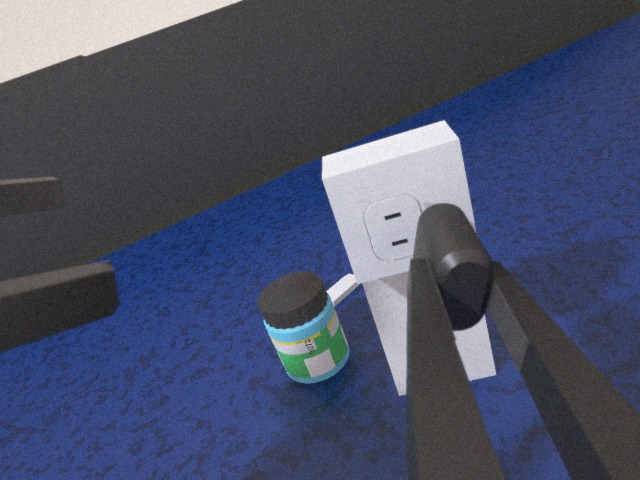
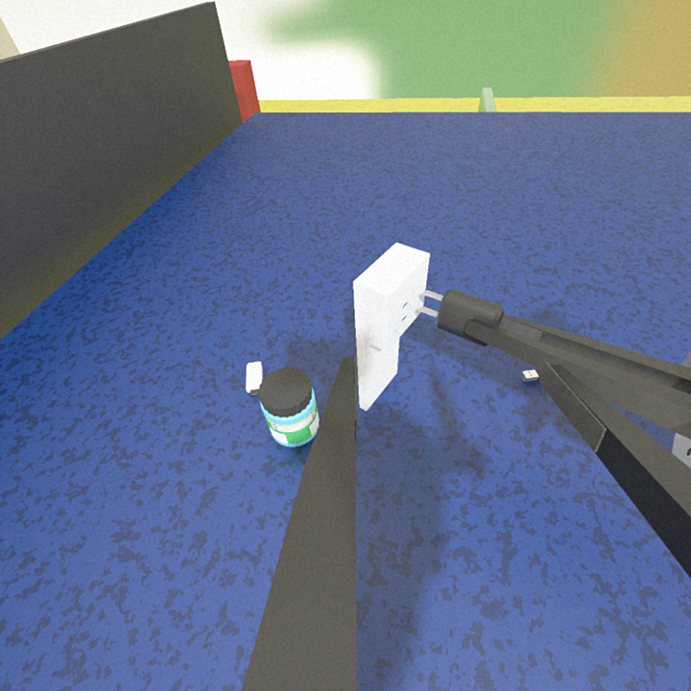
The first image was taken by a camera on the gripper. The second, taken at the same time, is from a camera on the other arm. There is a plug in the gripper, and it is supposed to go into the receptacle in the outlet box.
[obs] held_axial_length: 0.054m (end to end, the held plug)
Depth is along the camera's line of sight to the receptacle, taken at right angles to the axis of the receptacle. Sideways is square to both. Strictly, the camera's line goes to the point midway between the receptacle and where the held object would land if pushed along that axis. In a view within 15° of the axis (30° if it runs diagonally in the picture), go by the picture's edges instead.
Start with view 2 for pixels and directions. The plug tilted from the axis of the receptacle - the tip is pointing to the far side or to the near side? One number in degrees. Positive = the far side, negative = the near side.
1

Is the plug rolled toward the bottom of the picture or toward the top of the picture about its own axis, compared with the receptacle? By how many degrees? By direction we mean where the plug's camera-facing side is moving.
Up, 19 degrees

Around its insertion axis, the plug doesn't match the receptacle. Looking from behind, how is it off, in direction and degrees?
Clockwise by 19°

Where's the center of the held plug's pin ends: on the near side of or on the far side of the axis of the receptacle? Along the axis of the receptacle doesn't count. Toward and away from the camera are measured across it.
Far side

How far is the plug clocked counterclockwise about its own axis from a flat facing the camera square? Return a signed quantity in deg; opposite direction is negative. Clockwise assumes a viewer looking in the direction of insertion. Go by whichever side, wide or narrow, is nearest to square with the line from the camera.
23
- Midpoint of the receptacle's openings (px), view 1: (396, 229)
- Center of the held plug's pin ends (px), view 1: (429, 218)
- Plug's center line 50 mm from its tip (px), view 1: (459, 289)
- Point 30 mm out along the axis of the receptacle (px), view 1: (406, 267)
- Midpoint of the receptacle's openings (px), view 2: (404, 311)
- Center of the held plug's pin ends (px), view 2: (421, 300)
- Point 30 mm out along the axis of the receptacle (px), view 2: (443, 327)
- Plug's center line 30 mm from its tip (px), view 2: (461, 314)
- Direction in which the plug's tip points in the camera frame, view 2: [-0.81, -0.39, 0.45]
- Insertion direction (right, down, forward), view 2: [-0.81, -0.40, 0.44]
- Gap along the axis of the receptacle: 0.0062 m
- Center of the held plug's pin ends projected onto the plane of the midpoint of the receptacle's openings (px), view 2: (414, 297)
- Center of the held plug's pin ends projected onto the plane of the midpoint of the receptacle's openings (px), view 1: (426, 212)

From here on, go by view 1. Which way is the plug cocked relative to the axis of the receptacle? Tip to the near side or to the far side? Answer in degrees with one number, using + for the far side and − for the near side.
1
